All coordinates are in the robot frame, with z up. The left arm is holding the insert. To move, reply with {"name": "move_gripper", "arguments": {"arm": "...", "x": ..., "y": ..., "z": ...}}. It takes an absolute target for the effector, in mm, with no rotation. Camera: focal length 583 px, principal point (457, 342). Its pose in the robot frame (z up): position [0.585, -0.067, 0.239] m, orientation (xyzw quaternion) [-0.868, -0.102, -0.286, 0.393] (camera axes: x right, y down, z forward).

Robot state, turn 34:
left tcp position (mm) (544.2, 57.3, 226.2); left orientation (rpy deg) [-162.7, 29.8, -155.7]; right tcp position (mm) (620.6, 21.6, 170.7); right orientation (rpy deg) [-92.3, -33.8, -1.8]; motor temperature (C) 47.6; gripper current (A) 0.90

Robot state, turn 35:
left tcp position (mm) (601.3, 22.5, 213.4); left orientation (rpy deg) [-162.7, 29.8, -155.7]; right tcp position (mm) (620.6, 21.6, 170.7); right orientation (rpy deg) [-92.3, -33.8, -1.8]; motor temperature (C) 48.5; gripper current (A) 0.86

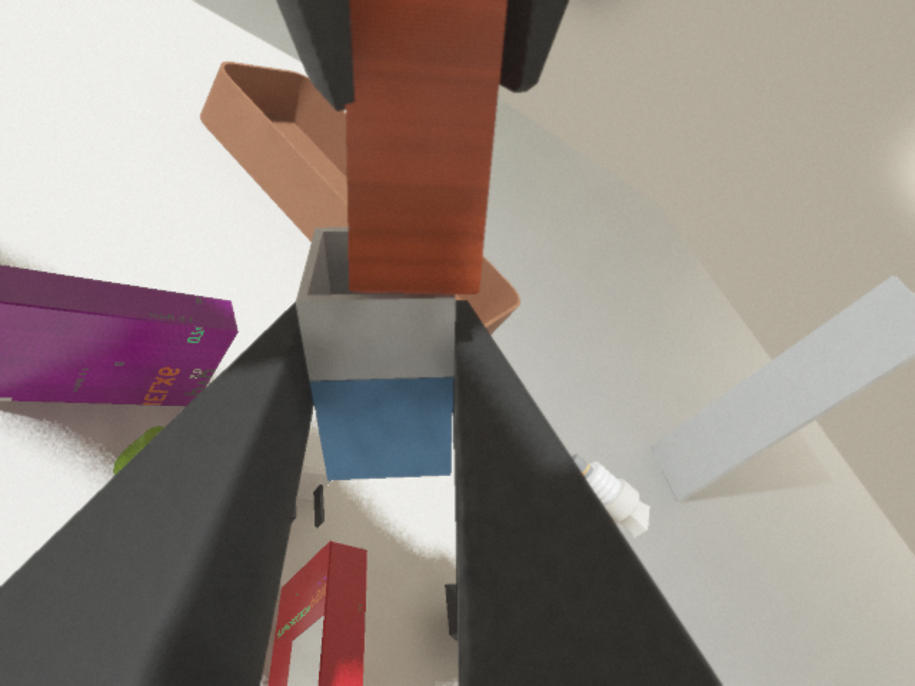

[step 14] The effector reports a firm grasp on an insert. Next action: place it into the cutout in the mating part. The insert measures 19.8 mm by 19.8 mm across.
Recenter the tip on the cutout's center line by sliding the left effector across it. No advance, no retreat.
{"name": "move_gripper", "arguments": {"arm": "left", "x": 596.6, "y": 30.8, "z": 209.5}}
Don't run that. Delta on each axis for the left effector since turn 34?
(57.1, -34.8, -12.8)
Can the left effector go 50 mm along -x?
{"name": "move_gripper", "arguments": {"arm": "left", "x": 551.3, "y": 22.5, "z": 213.4}}
